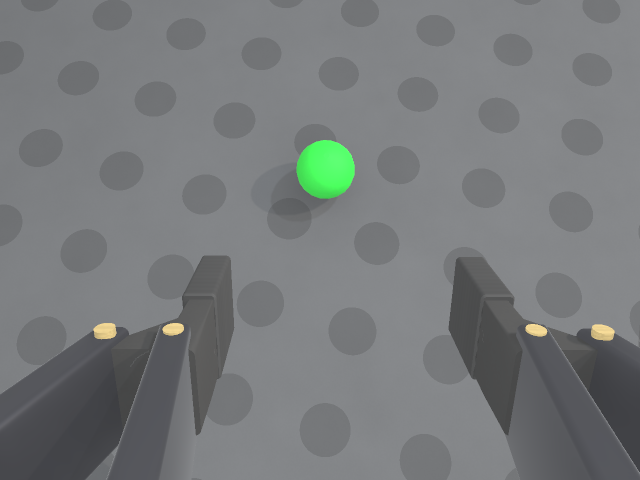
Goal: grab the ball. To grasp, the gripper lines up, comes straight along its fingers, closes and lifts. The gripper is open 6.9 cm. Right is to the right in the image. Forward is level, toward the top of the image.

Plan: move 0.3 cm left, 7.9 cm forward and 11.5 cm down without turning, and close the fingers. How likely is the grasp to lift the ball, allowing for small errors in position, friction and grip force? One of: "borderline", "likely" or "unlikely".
unlikely

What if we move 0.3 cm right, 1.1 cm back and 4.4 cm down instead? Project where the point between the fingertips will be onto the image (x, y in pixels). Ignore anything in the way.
(342, 348)

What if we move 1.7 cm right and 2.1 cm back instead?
(399, 362)

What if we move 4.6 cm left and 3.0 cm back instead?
(189, 394)

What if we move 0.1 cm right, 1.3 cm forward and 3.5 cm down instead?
(339, 282)

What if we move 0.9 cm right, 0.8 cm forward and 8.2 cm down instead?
(351, 318)

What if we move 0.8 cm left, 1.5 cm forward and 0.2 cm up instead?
(318, 247)

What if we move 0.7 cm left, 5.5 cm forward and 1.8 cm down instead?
(319, 164)

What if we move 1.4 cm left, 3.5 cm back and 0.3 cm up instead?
(295, 409)
